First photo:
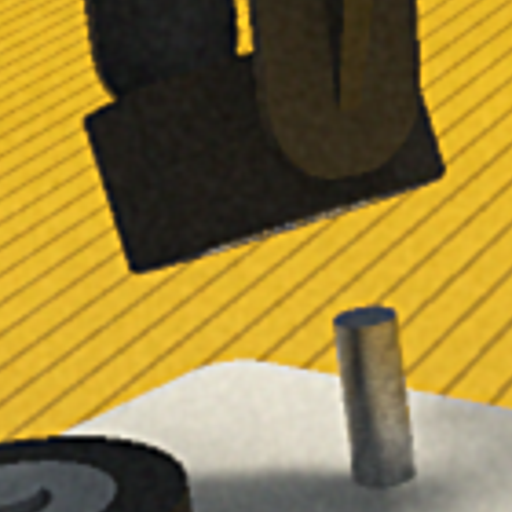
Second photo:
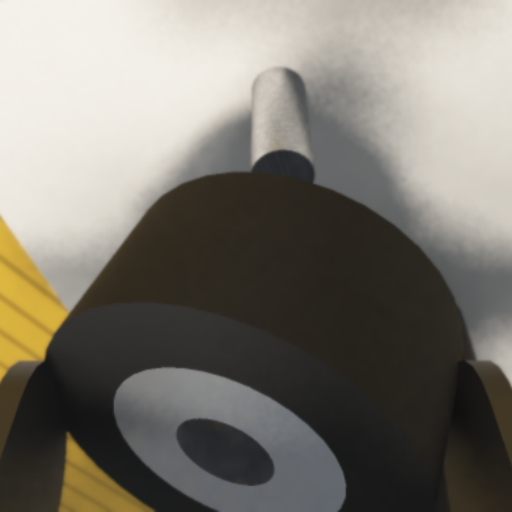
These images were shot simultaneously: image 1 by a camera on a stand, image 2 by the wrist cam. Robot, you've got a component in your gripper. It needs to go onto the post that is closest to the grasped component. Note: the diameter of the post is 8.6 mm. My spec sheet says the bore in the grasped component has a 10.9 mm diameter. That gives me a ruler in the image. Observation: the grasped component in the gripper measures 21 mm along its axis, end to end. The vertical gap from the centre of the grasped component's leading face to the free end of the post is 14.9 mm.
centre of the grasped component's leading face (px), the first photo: (289, 227)
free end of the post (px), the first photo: (364, 316)
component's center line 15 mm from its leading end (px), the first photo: (254, 115)
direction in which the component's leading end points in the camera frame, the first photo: [0.30, 0.95, 0.03]
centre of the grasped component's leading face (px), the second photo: (287, 307)
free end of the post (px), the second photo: (282, 175)
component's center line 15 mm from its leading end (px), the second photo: (245, 405)
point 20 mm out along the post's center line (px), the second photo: (288, 283)
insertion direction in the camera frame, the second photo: [0.00, -0.60, 0.80]
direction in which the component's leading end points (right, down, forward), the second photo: [0.35, -0.57, 0.74]
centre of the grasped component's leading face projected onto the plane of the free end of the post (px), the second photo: (283, 228)
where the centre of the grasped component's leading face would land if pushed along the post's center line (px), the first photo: (304, 336)
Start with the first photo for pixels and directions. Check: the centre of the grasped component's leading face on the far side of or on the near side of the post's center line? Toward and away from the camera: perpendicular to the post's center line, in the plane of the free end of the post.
near side
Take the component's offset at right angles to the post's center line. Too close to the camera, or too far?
Too close.
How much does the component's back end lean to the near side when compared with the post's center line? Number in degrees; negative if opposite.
-18
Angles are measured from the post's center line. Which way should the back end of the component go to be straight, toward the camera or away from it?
Toward the camera, by 18°.
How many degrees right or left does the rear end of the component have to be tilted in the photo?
10° right.
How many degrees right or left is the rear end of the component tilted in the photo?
10° left.
